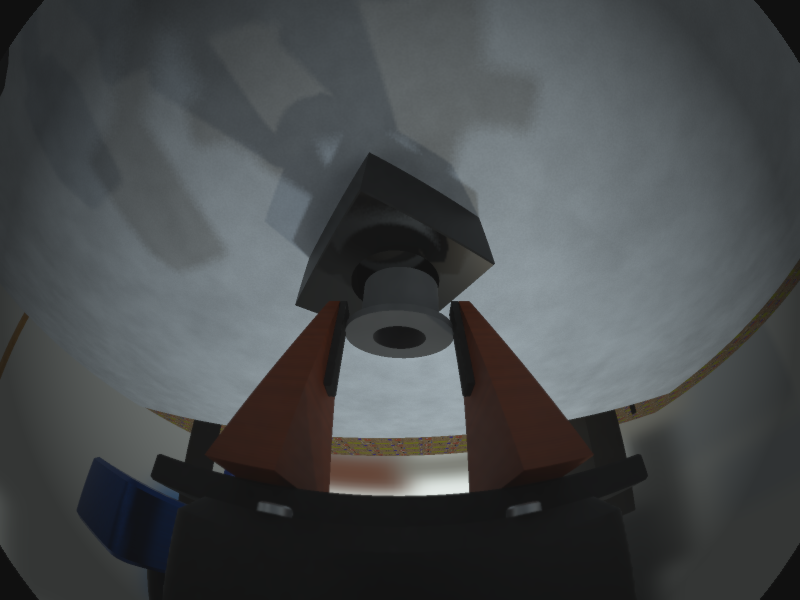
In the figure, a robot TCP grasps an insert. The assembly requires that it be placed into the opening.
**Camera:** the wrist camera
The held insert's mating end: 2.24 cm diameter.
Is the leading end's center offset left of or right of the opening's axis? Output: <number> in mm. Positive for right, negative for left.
1.9
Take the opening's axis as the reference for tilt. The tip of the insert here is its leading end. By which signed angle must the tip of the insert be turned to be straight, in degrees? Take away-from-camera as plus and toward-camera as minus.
+7°
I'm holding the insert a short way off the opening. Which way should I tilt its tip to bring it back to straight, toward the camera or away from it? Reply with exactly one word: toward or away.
away
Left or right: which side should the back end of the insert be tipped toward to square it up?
Right
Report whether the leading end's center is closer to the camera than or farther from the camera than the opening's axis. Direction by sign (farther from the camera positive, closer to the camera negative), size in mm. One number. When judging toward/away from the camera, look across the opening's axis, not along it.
-1.2
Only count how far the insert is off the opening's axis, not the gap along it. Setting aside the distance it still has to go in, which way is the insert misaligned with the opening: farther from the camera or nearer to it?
Nearer
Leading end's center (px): (401, 290)
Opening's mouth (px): (395, 284)
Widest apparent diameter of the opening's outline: 88 px
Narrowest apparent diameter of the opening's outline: 60 px
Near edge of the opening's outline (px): (394, 250)
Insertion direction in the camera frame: [0.00, -0.77, 0.64]
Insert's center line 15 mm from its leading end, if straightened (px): (401, 330)
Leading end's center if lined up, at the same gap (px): (395, 292)
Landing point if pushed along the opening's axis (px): (401, 281)
